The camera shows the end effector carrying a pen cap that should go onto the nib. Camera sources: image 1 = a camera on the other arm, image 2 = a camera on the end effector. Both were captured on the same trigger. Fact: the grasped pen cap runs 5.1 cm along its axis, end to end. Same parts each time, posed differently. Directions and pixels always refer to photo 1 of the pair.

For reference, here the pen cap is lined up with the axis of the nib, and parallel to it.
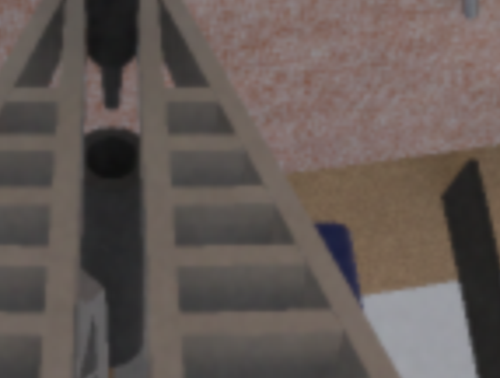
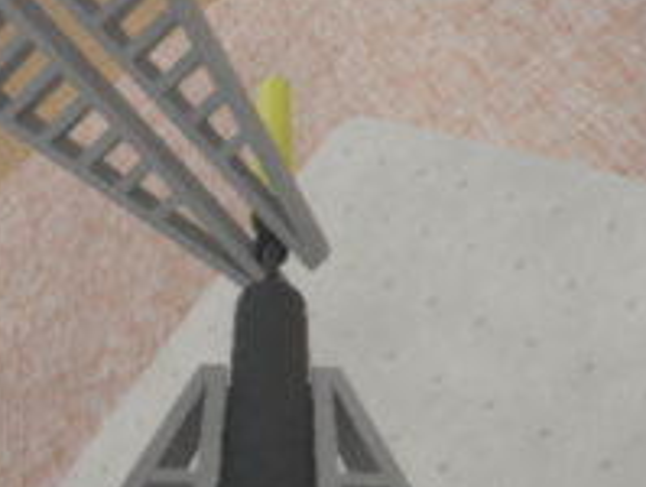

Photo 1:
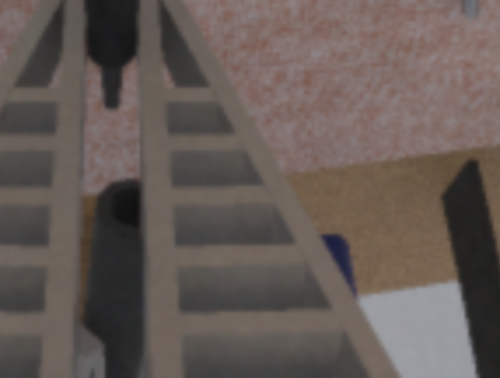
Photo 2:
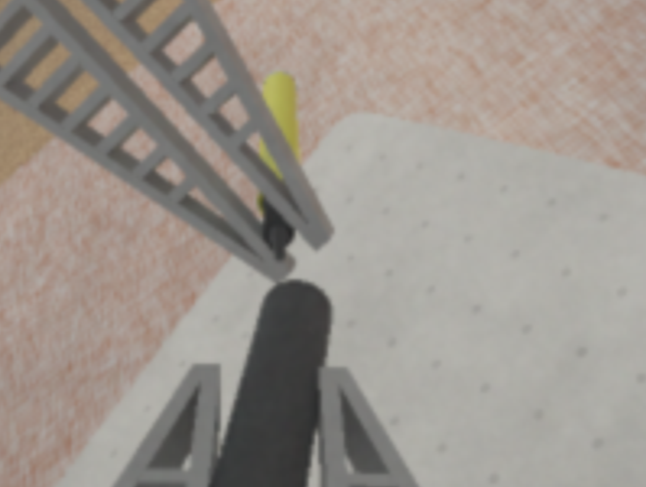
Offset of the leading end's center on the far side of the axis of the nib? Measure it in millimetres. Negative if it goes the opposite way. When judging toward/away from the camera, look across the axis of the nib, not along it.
0.6
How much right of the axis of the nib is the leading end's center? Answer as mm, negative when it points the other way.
3.0
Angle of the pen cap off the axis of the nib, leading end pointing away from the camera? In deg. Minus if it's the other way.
5
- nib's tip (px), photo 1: [111, 104]
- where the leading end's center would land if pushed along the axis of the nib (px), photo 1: [136, 100]
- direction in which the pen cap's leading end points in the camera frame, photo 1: [0.08, -0.76, -0.64]
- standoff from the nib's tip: 23.0 mm

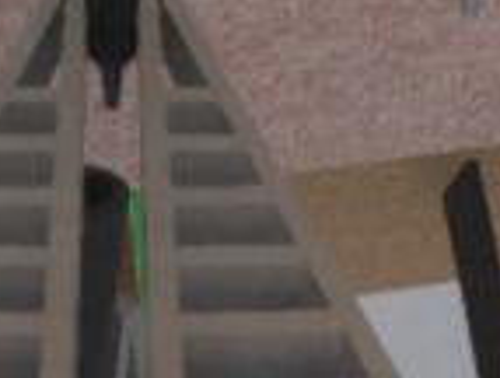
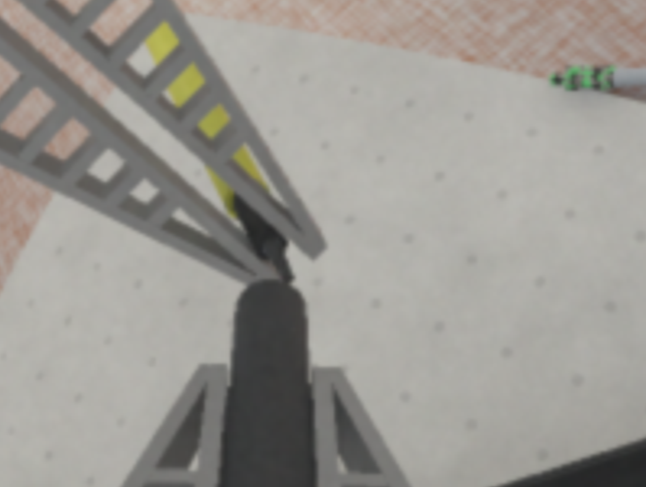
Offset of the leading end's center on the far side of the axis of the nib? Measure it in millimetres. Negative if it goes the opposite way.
-5.4
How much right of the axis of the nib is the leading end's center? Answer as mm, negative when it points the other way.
-2.9
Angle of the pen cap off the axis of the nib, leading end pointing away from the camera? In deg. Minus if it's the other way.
18
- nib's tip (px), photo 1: [111, 104]
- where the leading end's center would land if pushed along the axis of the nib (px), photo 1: [87, 140]
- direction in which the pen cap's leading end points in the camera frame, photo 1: [0.10, -0.89, -0.45]
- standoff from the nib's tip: 9.9 mm

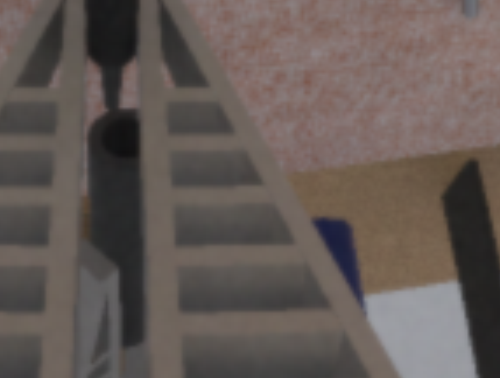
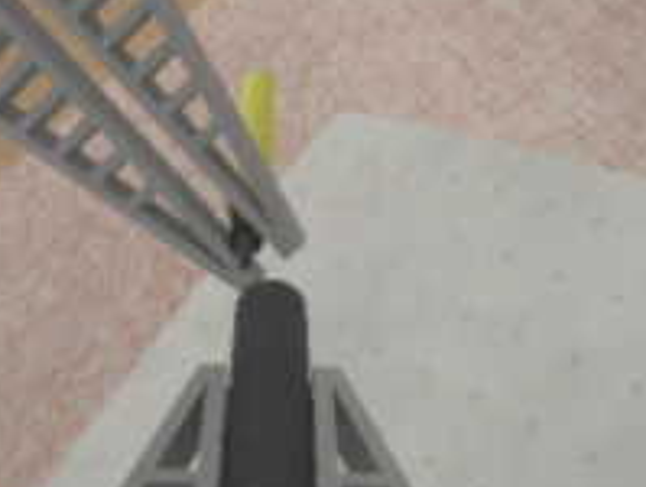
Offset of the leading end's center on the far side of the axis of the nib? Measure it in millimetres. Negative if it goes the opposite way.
4.1
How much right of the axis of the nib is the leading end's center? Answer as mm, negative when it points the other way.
1.9
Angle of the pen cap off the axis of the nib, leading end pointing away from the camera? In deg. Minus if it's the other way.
0
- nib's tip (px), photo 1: [111, 104]
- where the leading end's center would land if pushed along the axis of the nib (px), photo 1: [127, 79]
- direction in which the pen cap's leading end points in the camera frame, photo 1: [0.00, -0.71, -0.70]
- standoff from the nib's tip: 11.8 mm

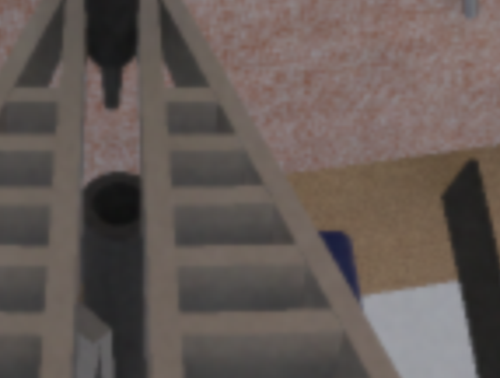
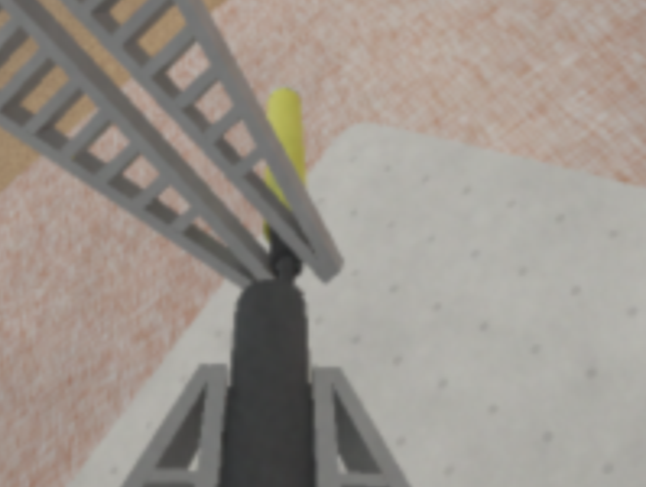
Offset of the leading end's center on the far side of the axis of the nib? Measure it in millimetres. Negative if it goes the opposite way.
-4.6
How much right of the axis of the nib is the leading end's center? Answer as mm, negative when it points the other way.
0.9
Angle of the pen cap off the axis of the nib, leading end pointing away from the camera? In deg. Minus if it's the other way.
0
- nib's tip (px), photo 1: [111, 104]
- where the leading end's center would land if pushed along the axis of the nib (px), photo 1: [119, 134]
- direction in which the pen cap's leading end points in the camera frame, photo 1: [0.00, -0.71, -0.70]
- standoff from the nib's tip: 14.4 mm

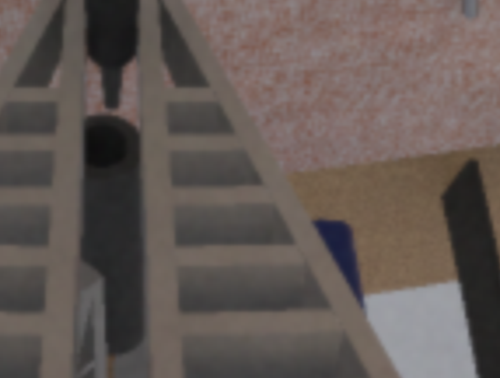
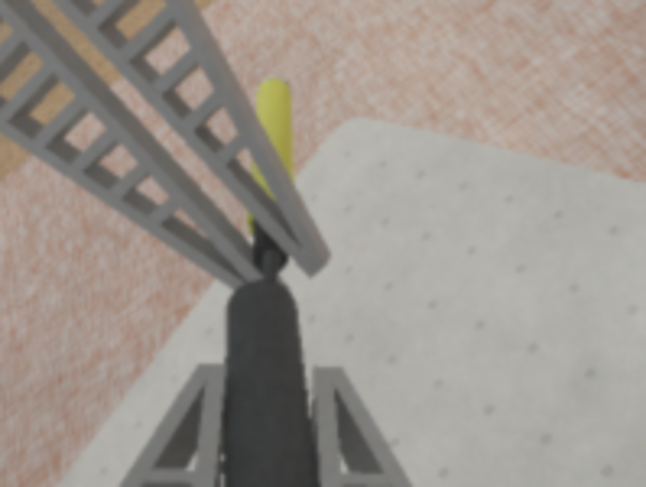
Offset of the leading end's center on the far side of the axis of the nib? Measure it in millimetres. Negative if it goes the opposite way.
-0.4
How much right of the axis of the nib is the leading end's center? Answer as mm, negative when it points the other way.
-1.3
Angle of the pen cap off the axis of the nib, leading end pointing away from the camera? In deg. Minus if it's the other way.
-1
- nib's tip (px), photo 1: [111, 104]
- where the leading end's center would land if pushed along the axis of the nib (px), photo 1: [101, 107]
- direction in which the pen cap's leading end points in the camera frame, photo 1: [-0.03, -0.70, -0.72]
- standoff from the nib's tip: 7.6 mm
